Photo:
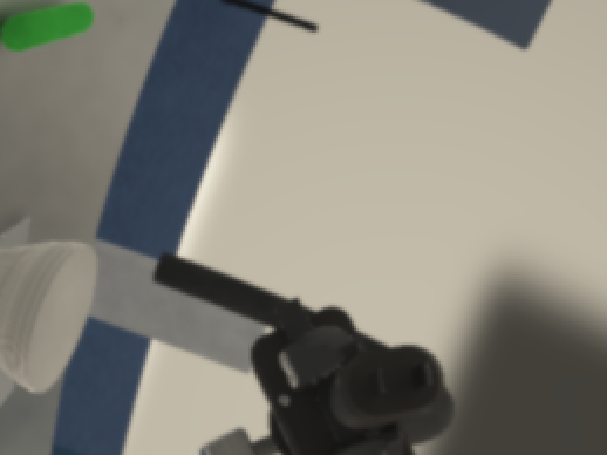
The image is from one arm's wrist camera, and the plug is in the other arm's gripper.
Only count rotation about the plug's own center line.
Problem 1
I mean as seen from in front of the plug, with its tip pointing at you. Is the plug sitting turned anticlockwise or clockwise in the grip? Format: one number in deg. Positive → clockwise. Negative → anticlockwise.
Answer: 15
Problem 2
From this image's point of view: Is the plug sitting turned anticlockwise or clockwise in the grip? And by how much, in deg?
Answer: clockwise, 15°
